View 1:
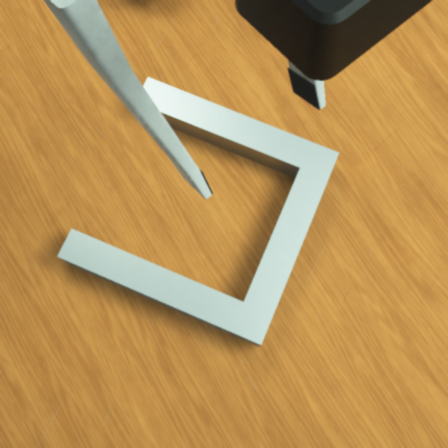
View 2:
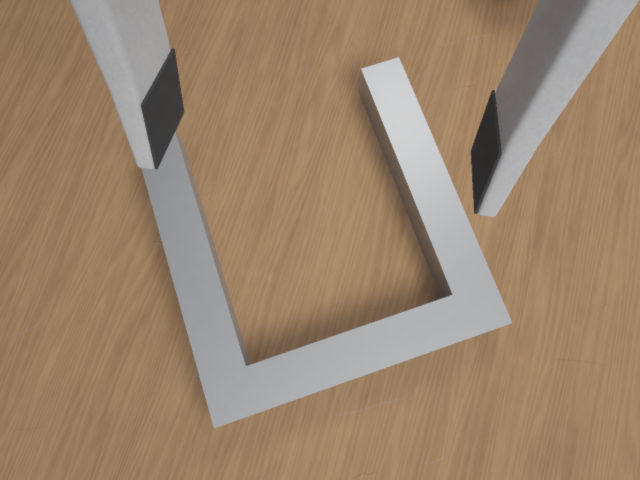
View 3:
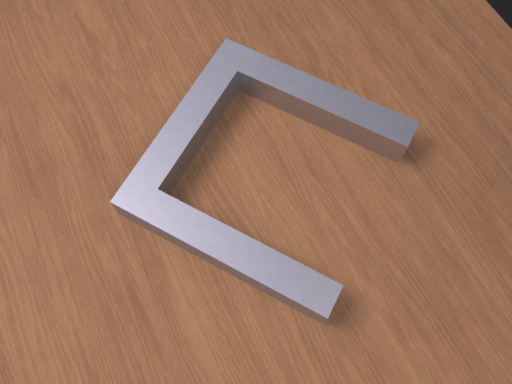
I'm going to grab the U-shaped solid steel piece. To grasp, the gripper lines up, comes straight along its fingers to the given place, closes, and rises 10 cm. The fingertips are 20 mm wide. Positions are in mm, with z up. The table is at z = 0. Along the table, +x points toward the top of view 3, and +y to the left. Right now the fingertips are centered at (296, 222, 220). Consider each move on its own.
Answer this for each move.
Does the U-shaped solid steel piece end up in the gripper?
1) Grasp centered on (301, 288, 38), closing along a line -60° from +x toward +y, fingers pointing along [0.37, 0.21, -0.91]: No.
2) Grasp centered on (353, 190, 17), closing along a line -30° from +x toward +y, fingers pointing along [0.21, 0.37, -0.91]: No.
